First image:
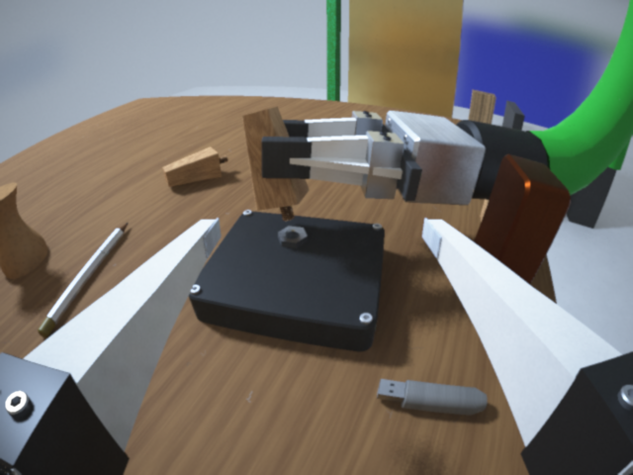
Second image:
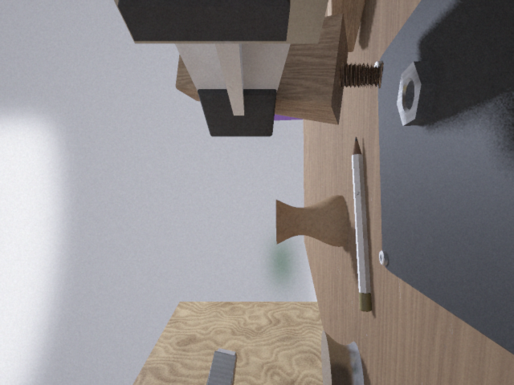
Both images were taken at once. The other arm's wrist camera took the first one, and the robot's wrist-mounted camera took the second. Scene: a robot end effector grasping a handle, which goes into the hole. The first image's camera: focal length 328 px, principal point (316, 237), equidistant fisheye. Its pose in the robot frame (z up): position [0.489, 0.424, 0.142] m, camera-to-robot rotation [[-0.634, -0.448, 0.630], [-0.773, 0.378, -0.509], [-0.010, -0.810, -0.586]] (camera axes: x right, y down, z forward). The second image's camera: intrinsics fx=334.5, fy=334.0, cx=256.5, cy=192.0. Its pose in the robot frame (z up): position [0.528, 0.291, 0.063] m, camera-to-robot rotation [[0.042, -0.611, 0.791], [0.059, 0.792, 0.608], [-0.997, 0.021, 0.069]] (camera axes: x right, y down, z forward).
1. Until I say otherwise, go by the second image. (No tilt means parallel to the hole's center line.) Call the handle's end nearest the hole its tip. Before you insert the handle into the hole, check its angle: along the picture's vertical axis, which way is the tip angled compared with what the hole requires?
Down
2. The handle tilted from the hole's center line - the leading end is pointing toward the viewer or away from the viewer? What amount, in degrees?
16° toward
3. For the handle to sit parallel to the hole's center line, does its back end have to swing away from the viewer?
No
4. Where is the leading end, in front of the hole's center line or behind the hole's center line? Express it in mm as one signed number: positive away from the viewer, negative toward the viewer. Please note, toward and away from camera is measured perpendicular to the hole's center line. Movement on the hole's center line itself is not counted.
+6
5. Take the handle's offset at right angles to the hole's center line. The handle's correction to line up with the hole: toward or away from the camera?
Toward
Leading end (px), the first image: (288, 218)
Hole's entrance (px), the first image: (292, 234)
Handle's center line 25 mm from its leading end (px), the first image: (278, 181)
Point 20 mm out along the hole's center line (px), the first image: (290, 206)
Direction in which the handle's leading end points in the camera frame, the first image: [0.22, 0.89, 0.40]
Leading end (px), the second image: (382, 75)
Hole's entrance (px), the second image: (407, 95)
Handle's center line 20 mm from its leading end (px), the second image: (318, 74)
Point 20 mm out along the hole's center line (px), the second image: (340, 97)
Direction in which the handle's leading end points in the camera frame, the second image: [0.94, 0.12, -0.32]
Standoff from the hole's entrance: 6 mm
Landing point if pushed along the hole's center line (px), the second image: (402, 74)
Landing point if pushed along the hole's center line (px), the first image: (289, 226)
